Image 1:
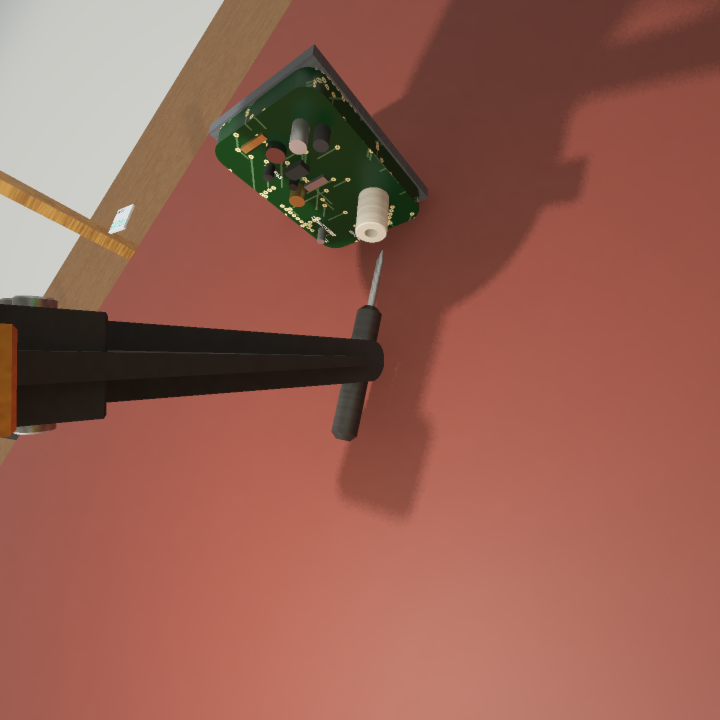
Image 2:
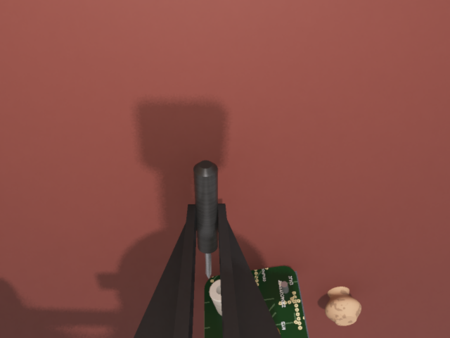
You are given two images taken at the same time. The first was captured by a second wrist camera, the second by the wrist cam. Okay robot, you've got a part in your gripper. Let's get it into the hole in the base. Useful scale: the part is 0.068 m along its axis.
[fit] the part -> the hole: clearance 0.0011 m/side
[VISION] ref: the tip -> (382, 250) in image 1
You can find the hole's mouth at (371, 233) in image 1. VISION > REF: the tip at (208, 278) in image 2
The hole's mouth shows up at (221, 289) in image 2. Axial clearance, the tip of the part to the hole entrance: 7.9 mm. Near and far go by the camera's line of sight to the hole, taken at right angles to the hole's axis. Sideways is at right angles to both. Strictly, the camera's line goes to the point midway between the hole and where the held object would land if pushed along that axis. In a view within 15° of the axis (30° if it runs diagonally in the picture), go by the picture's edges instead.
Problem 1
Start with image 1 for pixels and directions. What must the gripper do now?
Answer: Swing the part's back end 7.5° to the right and 10.8° nearer to the camera, pivoting on its tip. Move the part 4.5 mm to the left and 0.8 mm further from the camera. Then slide it straight in.
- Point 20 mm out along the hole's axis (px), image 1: (367, 280)
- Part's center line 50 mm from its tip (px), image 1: (353, 387)
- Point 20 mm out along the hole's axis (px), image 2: (211, 266)
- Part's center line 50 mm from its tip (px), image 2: (206, 200)
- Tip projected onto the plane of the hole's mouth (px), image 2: (212, 286)
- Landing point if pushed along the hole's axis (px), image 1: (383, 232)

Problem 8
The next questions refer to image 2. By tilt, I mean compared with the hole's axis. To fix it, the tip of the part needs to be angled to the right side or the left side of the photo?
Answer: It needs to be angled to the right side.

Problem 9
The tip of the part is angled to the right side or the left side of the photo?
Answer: It is angled to the left side.
